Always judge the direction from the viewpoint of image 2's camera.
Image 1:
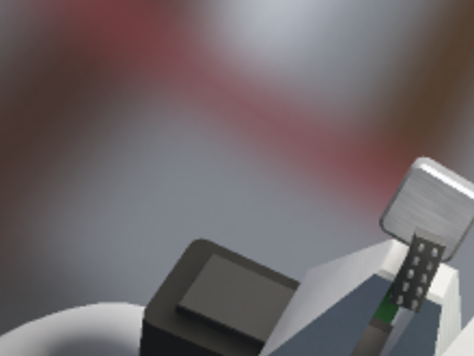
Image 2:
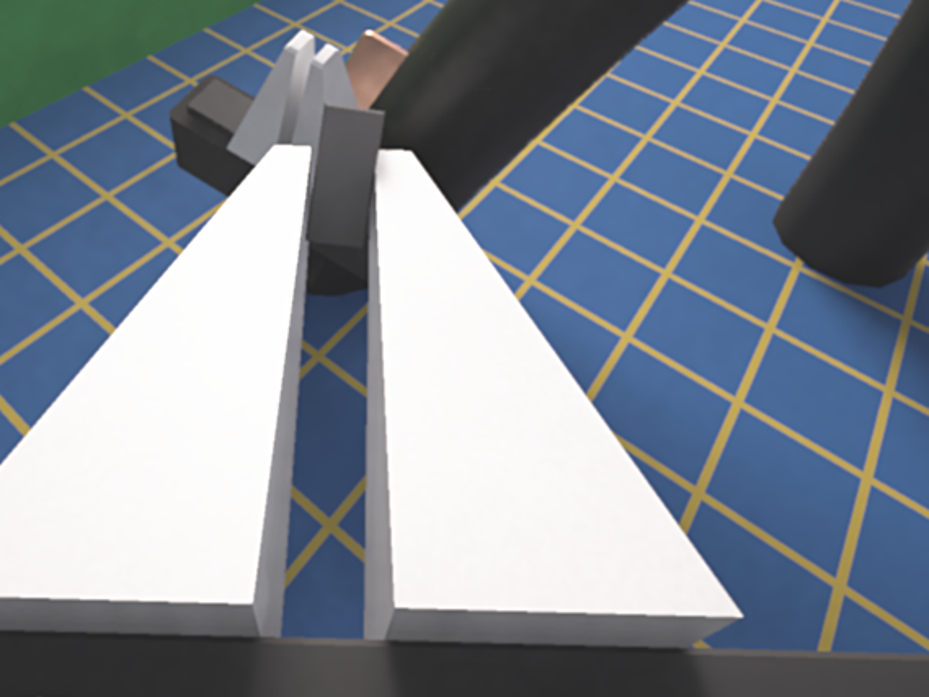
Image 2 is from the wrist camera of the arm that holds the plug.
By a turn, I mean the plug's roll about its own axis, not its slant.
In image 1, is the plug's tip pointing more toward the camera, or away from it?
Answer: Toward

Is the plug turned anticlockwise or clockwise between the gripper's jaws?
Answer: Clockwise

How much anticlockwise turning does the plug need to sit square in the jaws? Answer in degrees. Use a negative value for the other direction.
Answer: 6
